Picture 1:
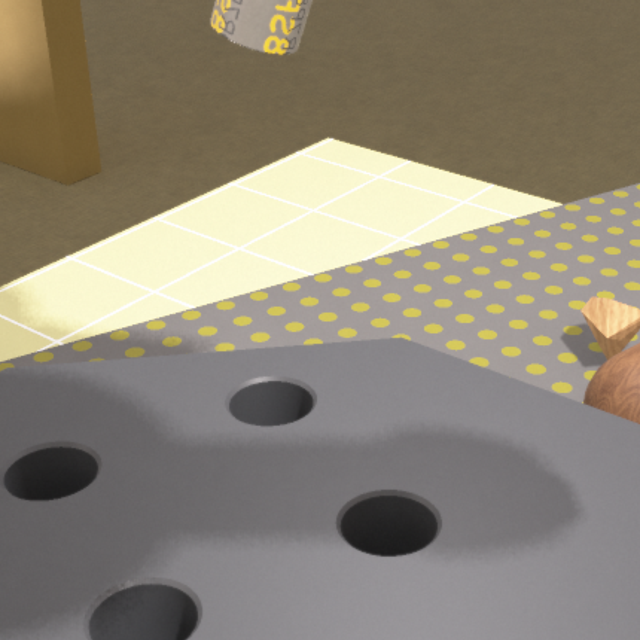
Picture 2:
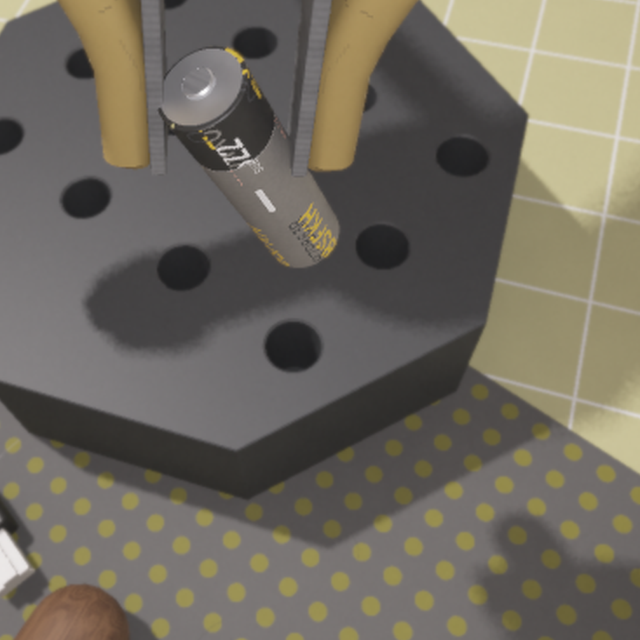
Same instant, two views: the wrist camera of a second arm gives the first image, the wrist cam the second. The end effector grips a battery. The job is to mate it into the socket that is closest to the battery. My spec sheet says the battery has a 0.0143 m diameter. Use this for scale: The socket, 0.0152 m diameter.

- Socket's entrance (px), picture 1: [271, 400]
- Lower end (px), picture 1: [253, 36]
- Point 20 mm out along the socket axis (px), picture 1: [265, 302]
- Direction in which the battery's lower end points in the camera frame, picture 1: [-0.32, 0.81, 0.48]
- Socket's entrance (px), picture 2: [293, 345]
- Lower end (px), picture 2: [304, 235]
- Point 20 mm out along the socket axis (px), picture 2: [292, 310]
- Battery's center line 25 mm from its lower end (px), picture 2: [260, 172]
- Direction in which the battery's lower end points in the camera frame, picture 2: [0.39, 0.35, 0.86]
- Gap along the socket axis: 63.9 mm
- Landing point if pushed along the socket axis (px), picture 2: [303, 367]
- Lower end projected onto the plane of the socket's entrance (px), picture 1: [272, 379]

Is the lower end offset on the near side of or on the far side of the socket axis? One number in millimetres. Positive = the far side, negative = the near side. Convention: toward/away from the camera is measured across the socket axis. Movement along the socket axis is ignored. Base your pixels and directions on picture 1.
7.1

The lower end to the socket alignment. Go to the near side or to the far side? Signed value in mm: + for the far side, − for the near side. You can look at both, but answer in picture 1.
-7.1

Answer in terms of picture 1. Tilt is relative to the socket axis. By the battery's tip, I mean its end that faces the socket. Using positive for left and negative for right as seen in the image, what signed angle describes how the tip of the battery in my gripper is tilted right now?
18°

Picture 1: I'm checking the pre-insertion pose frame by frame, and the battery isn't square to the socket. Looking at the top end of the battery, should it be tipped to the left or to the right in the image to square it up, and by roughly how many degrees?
To the left, about 18°
